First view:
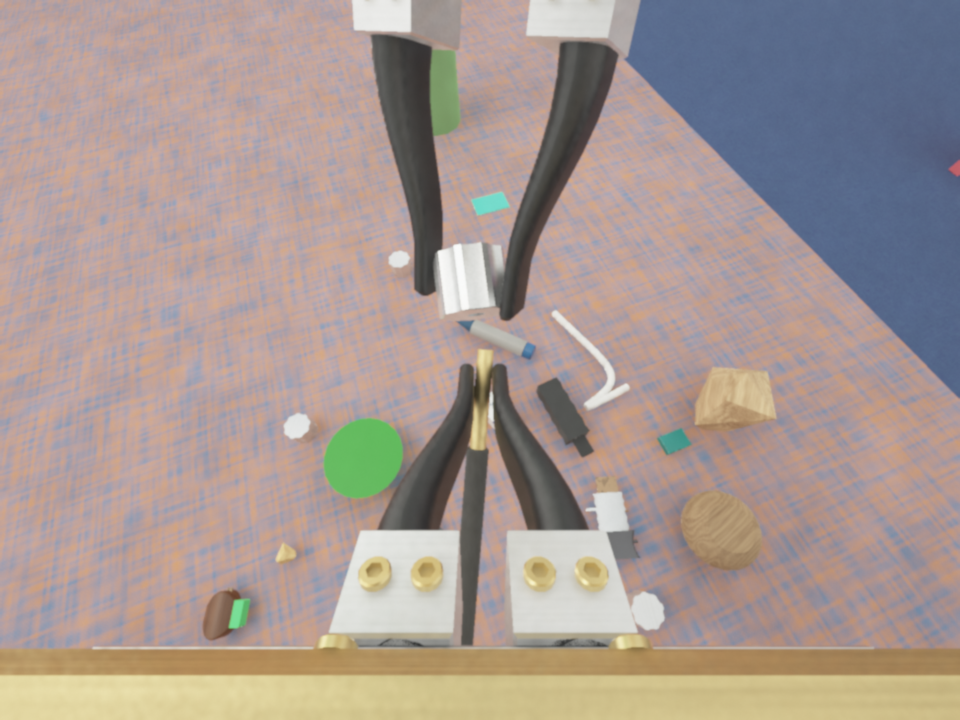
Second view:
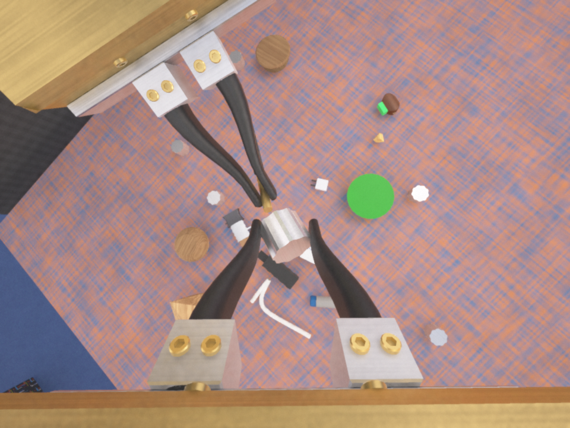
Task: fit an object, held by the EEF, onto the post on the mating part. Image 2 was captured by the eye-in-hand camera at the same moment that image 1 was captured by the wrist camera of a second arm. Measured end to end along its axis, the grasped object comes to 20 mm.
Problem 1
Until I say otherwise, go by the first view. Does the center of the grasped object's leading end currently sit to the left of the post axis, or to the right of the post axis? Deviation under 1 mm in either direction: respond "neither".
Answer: left
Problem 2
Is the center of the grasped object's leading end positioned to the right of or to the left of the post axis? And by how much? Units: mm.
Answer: left, 4.1 mm
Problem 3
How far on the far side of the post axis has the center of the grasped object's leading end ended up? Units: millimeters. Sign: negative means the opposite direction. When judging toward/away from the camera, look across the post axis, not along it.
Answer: -0.8
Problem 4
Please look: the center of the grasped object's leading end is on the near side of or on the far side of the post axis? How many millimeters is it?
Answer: near side, 0.8 mm
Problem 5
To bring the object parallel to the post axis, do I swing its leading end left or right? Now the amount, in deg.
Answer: left, 12°
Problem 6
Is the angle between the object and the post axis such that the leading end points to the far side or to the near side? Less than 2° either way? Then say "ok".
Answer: near side
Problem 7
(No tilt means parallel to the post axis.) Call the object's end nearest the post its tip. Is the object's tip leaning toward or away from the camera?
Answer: It's leaning toward the camera.
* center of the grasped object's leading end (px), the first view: (476, 314)
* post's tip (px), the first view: (485, 349)
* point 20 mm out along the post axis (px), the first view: (490, 289)
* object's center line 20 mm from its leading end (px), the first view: (468, 255)
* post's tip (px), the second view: (268, 209)
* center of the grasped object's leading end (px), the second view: (277, 221)
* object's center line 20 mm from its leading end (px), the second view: (293, 250)
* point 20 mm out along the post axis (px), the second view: (274, 237)
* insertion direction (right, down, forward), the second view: [-0.23, -0.78, 0.58]
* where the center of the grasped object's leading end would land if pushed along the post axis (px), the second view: (273, 206)
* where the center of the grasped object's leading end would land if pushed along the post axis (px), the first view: (473, 348)
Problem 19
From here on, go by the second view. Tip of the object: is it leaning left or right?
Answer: Left.
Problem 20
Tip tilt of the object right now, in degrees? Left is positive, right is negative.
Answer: +13°
